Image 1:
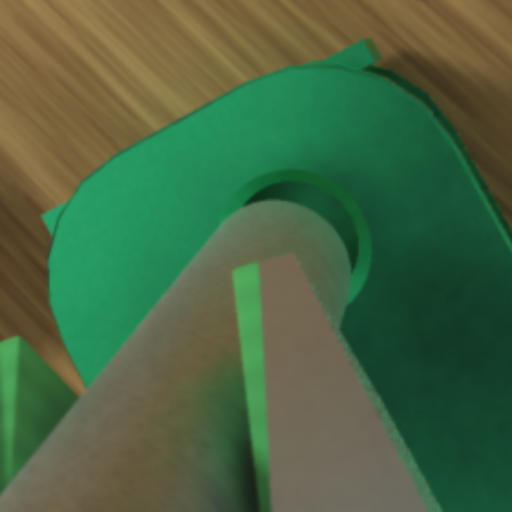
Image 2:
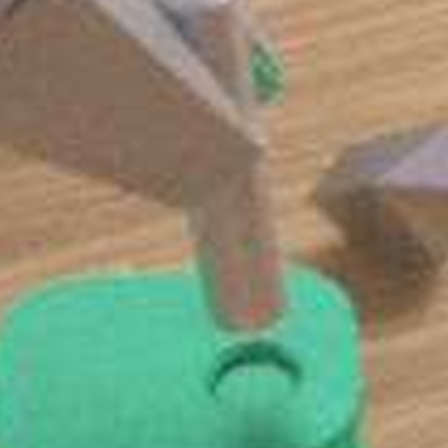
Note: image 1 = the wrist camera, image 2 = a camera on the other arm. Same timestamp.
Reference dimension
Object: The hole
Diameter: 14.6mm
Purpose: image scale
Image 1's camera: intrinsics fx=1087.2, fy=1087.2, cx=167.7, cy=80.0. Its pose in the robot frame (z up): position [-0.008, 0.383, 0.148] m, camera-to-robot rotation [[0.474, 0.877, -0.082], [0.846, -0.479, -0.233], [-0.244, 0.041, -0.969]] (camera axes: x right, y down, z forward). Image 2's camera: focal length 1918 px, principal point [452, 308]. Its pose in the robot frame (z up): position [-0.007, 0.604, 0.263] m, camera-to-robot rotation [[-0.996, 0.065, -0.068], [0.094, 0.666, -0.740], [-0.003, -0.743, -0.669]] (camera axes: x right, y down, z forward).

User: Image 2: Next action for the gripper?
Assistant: Swing the held peg's tail end 4 degrees to the right and 2 degrees nearer to the camera, pivoting on its tip. Move the held peg 1.1 mm further from the camera. Then push it straight in.
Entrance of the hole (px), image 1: [292, 247]
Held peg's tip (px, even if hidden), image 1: [278, 270]
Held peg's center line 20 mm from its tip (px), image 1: [241, 340]
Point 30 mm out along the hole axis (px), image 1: [246, 313]
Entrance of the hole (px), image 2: [253, 374]
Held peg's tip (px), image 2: [248, 311]
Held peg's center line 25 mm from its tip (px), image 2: [227, 194]
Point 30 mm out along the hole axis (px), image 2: [240, 245]
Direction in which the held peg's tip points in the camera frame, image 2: [0.07, 0.76, 0.64]
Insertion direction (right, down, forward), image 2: [0.00, 0.74, 0.67]
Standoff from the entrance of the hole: 16.2 mm
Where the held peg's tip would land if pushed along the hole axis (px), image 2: [255, 379]
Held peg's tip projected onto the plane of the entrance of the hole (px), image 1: [299, 239]

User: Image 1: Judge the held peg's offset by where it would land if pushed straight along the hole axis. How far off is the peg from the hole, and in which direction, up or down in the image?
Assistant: 0.8 mm up

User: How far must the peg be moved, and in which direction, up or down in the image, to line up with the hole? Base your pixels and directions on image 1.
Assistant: 0.8 mm down
